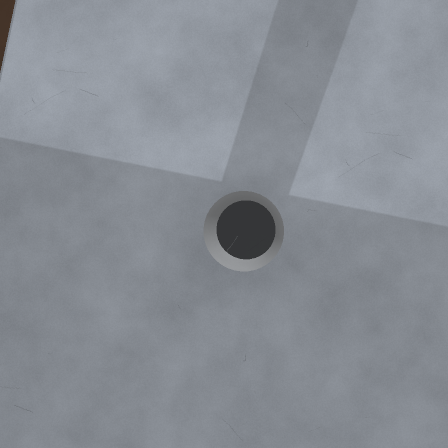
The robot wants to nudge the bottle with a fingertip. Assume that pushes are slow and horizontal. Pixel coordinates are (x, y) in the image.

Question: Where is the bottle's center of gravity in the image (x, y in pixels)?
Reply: (242, 232)
